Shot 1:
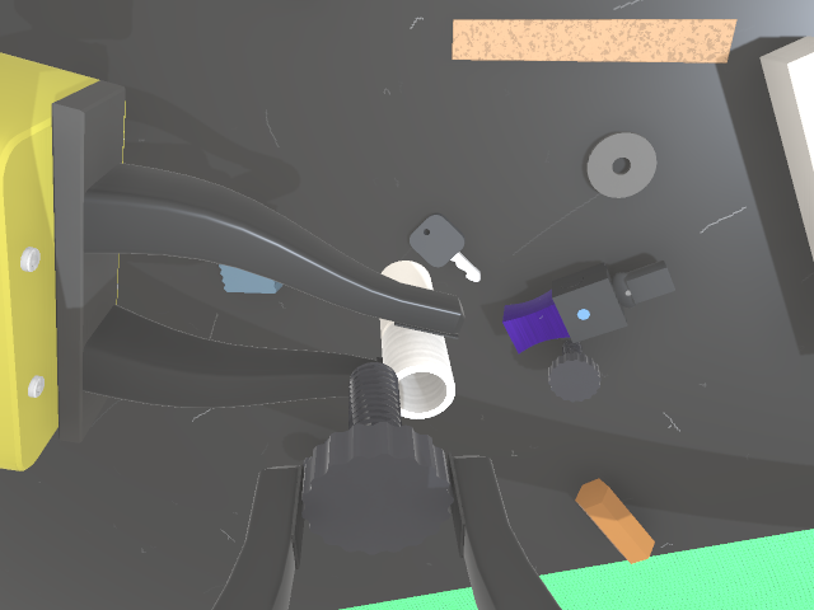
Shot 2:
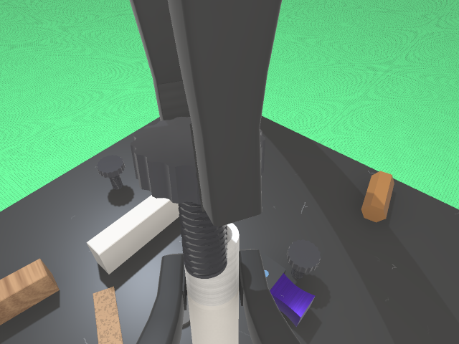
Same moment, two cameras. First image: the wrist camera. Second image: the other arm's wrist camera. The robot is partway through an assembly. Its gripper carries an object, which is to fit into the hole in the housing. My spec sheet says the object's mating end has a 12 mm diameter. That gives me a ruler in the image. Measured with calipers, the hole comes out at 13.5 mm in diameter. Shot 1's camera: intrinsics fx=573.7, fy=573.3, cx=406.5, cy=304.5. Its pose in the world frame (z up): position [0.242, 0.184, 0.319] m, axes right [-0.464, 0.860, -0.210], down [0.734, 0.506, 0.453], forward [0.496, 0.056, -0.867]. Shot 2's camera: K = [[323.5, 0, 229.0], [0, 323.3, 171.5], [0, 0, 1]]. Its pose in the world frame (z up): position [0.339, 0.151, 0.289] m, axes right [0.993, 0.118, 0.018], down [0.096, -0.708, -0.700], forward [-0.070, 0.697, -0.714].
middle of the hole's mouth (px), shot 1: (420, 392)
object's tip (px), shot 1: (373, 380)
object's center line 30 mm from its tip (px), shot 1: (377, 477)
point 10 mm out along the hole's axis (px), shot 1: (424, 421)
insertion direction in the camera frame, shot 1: [-0.08, -0.53, 0.84]
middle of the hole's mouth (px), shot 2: (210, 234)
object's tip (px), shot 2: (206, 263)
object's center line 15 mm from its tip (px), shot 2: (203, 219)
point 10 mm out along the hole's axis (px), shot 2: (209, 207)
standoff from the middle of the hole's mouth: 0 mm
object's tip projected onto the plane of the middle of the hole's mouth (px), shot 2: (206, 264)
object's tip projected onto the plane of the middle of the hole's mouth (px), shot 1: (373, 379)
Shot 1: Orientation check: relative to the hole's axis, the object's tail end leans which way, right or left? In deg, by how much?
0°
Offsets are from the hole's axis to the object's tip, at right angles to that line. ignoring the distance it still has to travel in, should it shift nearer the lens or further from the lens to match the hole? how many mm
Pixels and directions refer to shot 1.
further from the lens, 6 mm
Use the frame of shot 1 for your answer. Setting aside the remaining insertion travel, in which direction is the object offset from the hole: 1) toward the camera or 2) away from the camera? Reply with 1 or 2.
1
